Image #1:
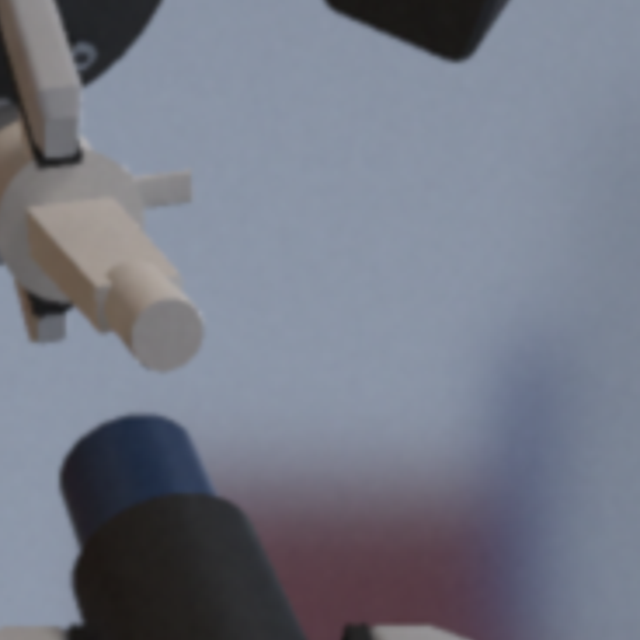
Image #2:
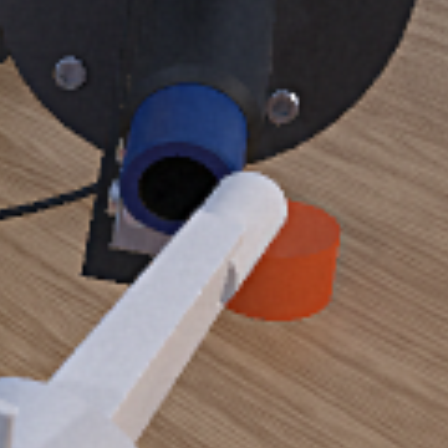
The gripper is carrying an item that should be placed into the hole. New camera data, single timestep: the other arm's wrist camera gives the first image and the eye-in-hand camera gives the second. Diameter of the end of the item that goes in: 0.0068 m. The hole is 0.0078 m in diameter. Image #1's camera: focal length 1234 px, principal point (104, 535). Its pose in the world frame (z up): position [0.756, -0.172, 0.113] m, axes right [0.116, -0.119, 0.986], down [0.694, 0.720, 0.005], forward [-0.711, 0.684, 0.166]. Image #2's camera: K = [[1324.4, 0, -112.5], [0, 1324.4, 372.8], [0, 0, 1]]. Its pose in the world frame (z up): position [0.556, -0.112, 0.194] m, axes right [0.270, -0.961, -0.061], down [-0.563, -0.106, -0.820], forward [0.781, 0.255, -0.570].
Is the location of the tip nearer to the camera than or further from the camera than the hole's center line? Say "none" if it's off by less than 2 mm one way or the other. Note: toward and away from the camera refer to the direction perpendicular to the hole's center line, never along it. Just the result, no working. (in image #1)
nearer

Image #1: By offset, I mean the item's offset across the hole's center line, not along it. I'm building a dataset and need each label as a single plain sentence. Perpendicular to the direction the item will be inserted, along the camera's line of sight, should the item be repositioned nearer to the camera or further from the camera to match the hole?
It should be repositioned further from the camera.

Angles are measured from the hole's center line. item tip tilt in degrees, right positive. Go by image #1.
5.6

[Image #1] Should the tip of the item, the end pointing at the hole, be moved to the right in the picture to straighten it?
No

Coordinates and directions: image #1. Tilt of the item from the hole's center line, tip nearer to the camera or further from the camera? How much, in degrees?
nearer, 16.6°
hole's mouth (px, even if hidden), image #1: (126, 467)
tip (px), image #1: (167, 335)
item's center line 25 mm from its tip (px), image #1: (101, 261)
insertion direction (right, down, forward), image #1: [0.24, 0.69, -0.68]
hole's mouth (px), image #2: (178, 190)
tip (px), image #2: (252, 202)
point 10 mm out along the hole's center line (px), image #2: (166, 249)
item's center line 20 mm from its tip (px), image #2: (162, 322)
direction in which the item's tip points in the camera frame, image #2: [0.54, -0.57, 0.62]
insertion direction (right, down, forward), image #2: [0.26, -0.66, 0.70]
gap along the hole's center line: 8 mm
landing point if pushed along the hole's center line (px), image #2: (257, 153)
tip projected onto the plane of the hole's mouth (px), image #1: (196, 395)
